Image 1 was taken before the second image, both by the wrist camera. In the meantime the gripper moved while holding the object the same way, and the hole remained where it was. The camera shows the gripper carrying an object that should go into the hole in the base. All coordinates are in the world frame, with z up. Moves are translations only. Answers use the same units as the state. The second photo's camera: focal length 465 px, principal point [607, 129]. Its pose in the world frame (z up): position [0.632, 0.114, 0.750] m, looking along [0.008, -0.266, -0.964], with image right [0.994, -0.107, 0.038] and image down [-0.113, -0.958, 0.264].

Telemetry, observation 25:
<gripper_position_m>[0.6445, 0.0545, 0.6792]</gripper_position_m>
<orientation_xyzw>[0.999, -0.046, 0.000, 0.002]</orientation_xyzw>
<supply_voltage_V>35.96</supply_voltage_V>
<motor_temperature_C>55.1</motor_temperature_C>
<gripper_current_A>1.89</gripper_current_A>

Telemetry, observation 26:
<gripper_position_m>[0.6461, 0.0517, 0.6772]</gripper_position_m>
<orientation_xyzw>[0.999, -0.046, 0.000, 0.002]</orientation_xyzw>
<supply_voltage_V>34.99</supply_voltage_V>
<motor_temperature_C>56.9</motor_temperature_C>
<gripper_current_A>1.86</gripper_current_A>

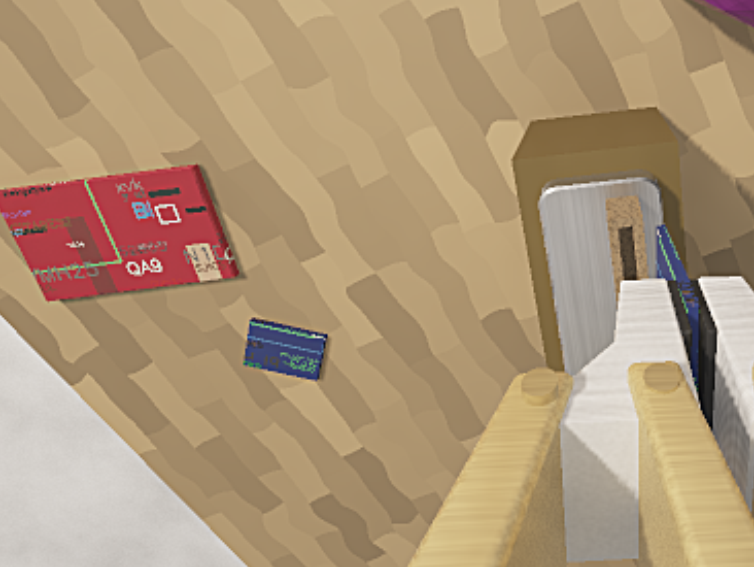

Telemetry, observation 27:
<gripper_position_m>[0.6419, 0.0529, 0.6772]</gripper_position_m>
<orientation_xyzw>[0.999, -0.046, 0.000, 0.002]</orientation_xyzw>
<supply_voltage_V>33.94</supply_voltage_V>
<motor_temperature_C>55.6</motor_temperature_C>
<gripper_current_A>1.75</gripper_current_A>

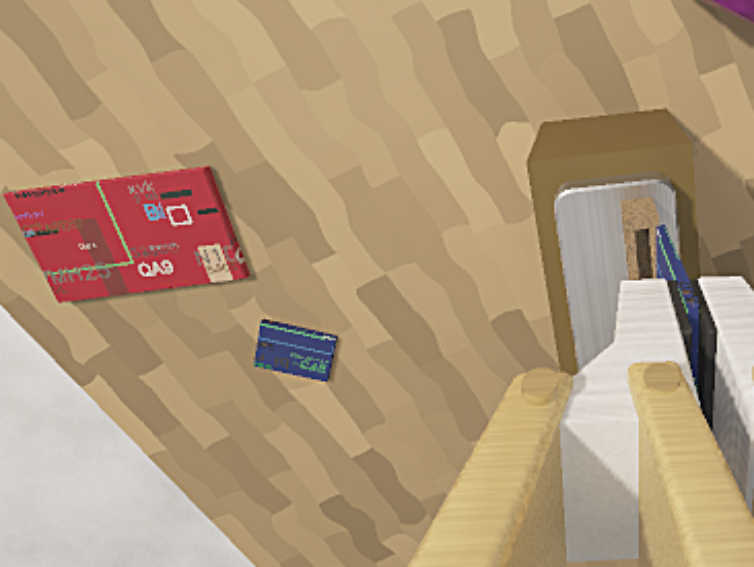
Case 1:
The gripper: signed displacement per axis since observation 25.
[-0.0026, -0.0016, -0.0020]
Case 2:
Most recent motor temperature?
55.6 C
